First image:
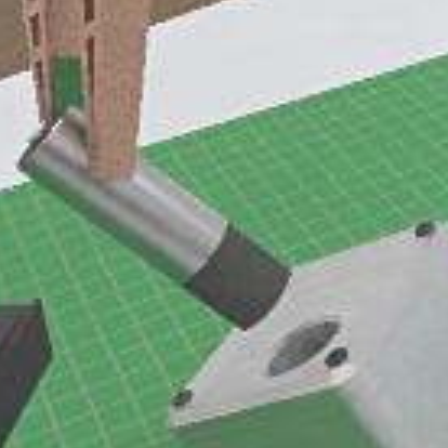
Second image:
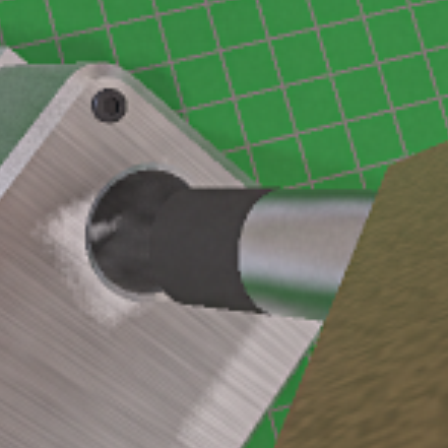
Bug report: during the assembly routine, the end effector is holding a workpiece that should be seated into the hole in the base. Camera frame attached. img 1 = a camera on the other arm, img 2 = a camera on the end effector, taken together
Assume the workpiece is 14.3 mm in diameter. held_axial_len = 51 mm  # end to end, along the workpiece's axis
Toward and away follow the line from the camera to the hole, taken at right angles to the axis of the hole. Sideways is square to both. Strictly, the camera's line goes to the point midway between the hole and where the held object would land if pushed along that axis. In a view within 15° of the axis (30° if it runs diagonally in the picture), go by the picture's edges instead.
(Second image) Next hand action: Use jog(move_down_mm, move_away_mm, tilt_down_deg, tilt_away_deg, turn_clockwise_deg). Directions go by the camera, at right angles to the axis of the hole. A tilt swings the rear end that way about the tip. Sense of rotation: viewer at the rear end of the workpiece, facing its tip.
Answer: jog(-0.1, -0.5, 9, -15, 0)
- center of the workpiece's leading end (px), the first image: (266, 299)
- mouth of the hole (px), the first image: (300, 344)
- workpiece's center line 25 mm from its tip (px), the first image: (158, 220)
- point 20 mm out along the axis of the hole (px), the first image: (242, 261)
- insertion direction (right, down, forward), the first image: [0.49, 0.82, 0.29]
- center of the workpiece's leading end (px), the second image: (192, 245)
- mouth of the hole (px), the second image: (153, 233)
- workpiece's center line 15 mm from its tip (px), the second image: (282, 251)
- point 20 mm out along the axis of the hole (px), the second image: (221, 254)
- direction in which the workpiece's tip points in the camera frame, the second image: [-0.74, -0.03, 0.67]
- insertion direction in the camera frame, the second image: [-0.51, -0.10, 0.85]
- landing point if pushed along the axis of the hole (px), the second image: (156, 234)
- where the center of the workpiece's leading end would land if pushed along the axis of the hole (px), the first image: (298, 345)
